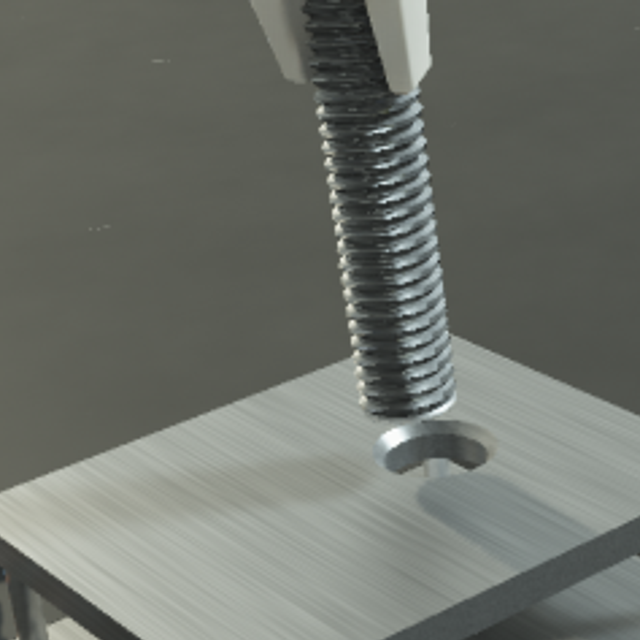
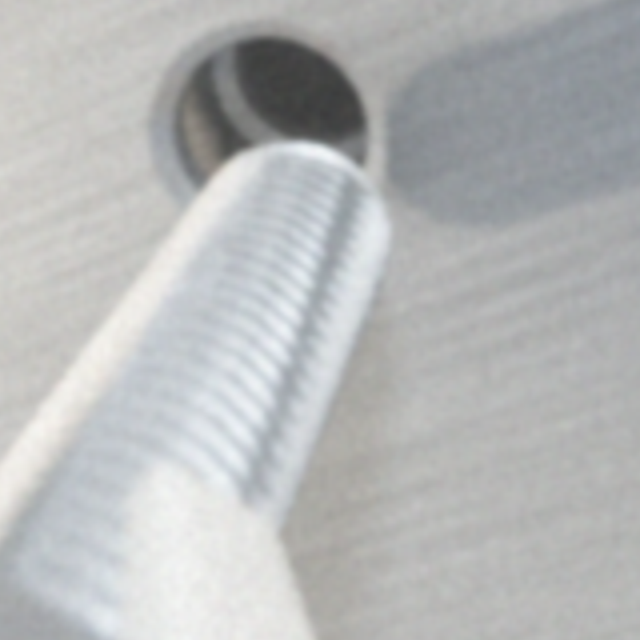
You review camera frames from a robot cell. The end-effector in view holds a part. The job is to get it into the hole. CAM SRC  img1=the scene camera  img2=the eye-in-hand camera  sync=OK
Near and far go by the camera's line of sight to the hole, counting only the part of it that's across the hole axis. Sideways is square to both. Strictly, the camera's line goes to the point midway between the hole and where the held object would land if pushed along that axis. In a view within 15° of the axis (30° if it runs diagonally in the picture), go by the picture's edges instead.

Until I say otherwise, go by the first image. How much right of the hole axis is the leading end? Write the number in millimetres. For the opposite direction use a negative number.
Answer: -4
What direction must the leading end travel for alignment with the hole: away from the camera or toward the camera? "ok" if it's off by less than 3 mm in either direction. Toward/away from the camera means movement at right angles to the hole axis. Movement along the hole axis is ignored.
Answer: Away
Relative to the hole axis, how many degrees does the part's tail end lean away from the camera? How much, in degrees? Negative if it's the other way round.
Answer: 2
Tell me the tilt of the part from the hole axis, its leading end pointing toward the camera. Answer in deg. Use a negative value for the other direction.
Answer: 2
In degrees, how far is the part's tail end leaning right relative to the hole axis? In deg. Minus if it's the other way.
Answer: -3
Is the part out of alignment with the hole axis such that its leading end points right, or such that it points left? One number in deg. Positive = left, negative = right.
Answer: -3
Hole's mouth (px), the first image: (435, 447)
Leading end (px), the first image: (409, 405)
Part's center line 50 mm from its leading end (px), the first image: (366, 92)
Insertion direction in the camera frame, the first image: [0.07, 0.84, 0.54]
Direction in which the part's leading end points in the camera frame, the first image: [0.13, 0.85, 0.51]
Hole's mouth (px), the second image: (265, 138)
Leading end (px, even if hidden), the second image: (298, 232)
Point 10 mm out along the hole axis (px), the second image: (243, 171)
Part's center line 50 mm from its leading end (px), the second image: (107, 568)
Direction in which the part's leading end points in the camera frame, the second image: [0.31, -0.32, 0.89]
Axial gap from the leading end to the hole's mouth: 10 mm
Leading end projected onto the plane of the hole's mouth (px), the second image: (318, 193)
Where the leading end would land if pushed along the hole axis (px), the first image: (413, 464)
